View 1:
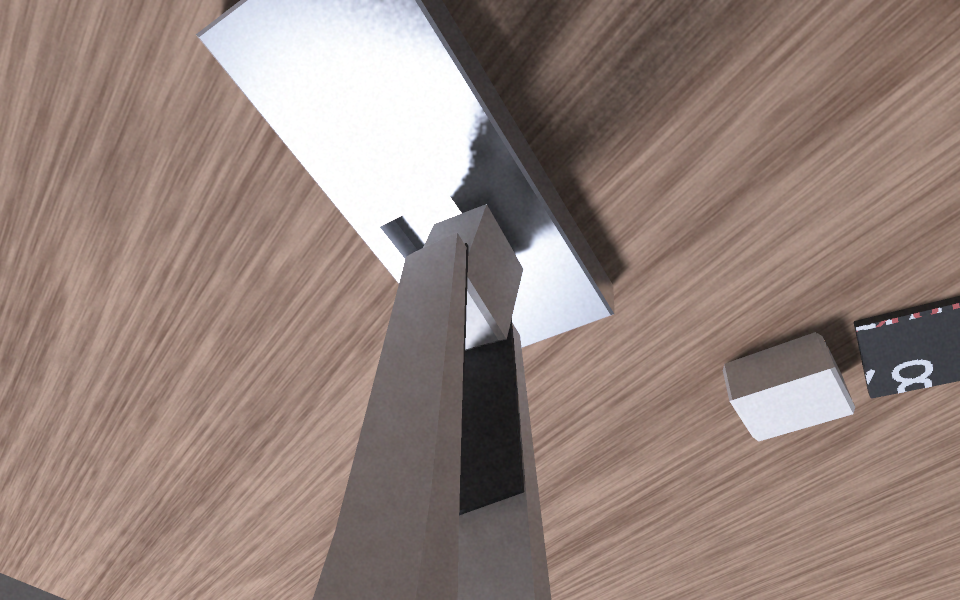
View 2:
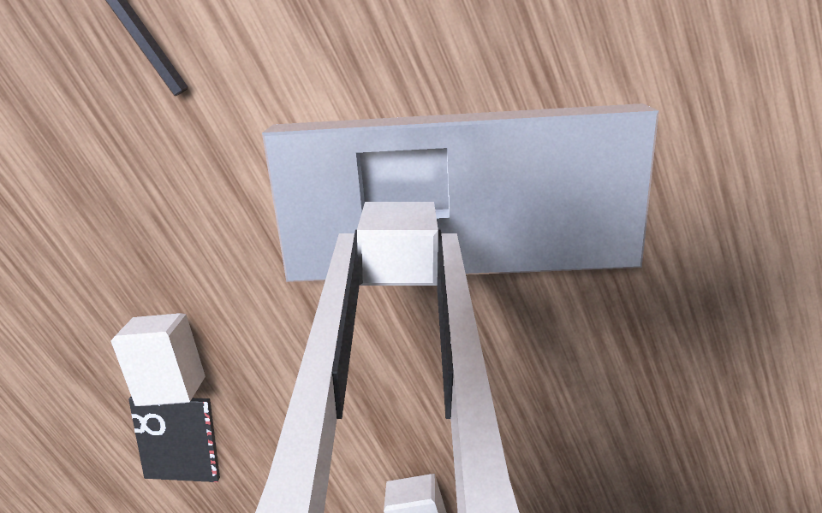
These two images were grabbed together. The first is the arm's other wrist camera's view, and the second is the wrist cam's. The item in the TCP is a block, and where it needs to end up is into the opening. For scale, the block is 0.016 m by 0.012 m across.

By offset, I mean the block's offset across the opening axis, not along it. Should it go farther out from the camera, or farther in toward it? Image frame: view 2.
Farther in toward the camera, 9.0 mm.
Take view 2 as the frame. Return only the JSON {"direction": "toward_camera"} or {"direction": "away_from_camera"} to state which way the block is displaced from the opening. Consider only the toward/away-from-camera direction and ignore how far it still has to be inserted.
{"direction": "away_from_camera"}
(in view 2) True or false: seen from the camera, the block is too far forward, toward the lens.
False
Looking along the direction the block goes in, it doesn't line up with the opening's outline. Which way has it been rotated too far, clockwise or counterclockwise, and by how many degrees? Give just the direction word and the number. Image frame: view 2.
clockwise 3
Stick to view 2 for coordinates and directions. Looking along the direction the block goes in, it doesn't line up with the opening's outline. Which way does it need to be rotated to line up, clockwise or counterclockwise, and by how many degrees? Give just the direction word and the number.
counterclockwise 3
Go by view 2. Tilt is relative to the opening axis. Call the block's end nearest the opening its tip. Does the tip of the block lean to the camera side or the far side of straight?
It leans to the far side, by 3°.
